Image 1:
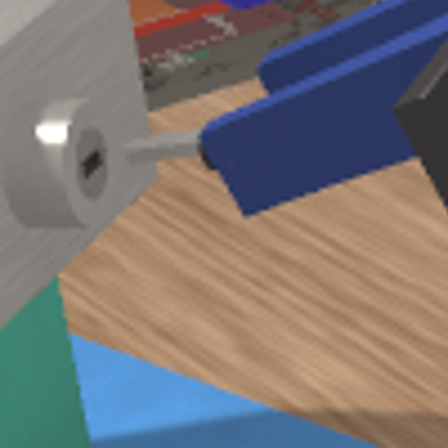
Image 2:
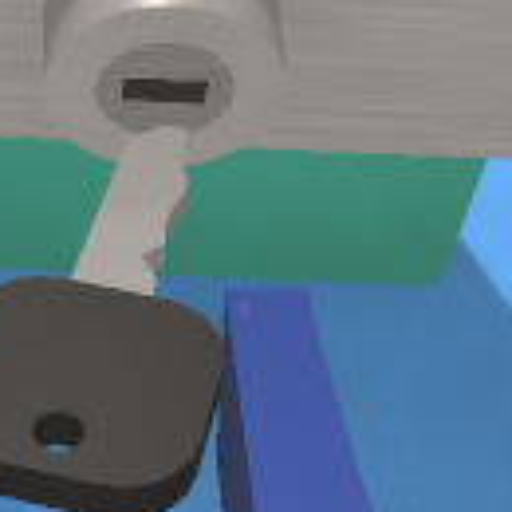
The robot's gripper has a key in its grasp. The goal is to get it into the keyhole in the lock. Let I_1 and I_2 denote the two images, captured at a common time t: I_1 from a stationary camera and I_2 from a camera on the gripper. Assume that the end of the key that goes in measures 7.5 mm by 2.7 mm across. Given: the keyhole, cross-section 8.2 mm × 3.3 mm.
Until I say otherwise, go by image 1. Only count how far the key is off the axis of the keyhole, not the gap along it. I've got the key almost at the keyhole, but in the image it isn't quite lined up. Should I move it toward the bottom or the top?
bottom

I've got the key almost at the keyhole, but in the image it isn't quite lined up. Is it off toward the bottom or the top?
top

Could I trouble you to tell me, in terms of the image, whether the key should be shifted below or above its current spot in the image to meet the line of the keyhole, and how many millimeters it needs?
Below, 2.5 mm

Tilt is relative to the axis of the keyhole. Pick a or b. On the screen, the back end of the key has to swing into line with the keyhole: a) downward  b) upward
a

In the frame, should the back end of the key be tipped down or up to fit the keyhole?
down

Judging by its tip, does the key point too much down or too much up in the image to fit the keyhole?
down

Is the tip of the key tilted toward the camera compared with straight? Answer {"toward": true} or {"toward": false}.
{"toward": false}

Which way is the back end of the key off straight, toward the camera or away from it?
Toward the camera, by 19°.
